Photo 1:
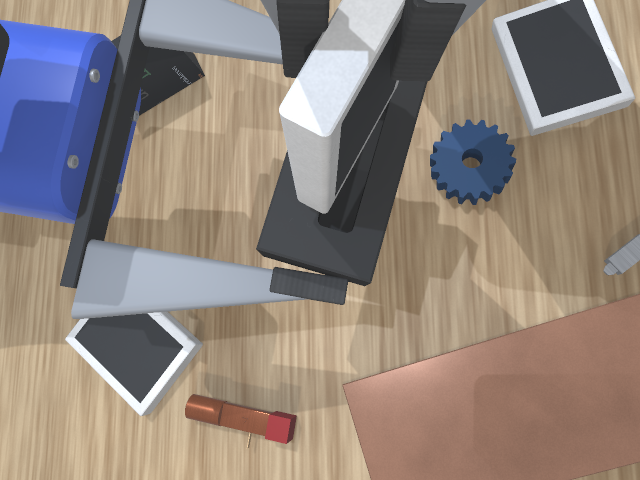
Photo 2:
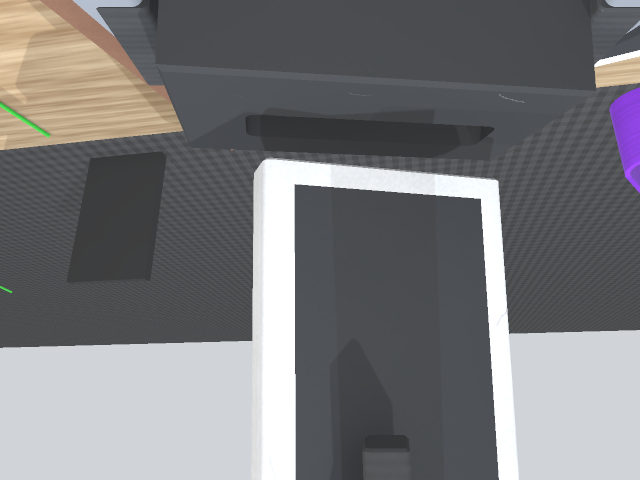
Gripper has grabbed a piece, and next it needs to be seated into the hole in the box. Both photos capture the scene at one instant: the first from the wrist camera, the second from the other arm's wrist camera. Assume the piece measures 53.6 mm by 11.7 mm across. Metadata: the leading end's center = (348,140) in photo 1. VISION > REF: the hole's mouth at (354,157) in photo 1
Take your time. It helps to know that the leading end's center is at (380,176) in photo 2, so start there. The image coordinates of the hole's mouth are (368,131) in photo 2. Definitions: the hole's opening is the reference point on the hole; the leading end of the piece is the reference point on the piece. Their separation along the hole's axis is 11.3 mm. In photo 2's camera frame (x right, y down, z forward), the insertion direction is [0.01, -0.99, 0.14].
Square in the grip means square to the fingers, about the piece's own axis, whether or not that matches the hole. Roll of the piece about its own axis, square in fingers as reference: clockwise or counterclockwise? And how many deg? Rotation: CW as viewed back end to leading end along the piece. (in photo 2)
clockwise, 27.3°

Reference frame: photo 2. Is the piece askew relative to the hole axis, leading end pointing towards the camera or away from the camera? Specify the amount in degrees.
away, 0.9°

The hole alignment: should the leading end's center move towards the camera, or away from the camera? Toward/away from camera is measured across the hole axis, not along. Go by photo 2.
away

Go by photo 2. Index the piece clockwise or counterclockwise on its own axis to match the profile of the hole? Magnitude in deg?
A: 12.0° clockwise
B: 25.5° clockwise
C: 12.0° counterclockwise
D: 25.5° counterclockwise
C
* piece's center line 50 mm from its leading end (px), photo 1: (358,67)
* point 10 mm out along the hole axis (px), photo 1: (357,148)
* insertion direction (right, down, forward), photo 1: [-0.01, 0.14, 0.99]
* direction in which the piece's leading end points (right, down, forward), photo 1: [0.01, 0.16, 0.99]
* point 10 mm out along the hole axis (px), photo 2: (369,174)
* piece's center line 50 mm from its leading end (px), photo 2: (388,417)
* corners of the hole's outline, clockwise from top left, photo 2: (244,114), (498,127), (473,146), (246,135)
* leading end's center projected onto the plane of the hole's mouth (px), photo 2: (379,126)
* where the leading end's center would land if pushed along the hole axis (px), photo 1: (346,150)
